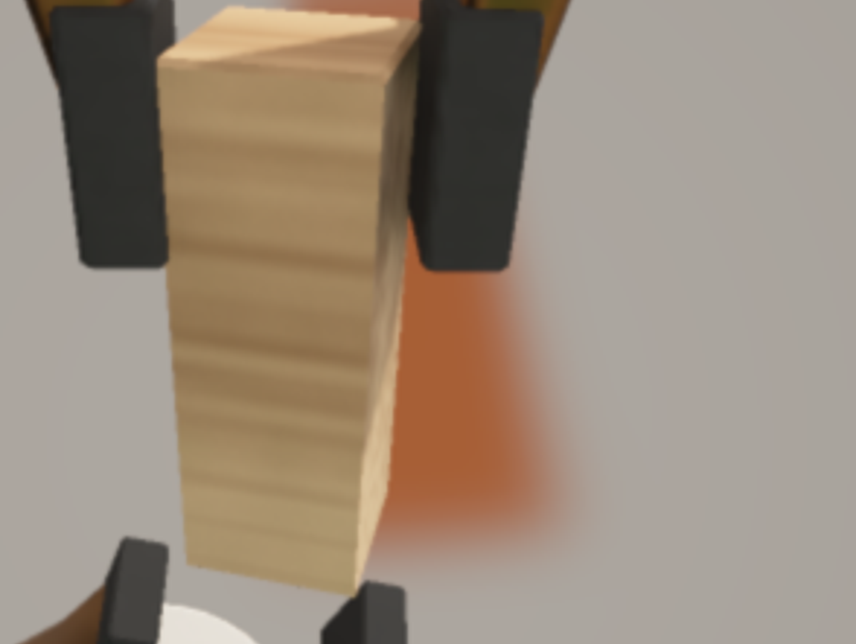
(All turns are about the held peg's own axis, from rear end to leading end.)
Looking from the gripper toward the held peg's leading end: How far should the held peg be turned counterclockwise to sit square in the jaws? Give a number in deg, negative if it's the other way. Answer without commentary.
15
